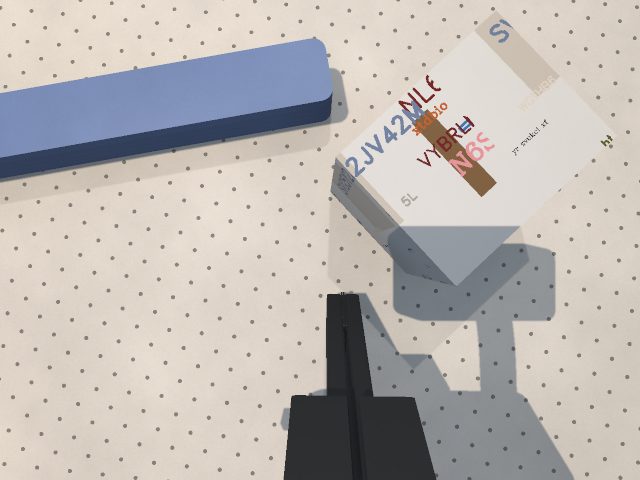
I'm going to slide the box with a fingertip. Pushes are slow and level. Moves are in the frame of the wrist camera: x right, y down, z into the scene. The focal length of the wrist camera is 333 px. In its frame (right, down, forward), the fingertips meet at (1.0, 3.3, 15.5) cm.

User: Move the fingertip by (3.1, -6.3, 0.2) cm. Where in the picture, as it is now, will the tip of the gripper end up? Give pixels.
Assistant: (406, 175)

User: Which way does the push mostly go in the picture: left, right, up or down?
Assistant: up

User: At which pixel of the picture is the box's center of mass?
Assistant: (441, 170)

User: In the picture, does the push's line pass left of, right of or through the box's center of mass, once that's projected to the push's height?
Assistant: Left of it

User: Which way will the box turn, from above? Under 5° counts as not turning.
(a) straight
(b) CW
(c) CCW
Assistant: b

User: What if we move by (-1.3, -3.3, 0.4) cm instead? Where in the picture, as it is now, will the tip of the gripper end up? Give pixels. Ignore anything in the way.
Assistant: (314, 239)

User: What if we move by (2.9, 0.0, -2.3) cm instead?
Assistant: (420, 322)
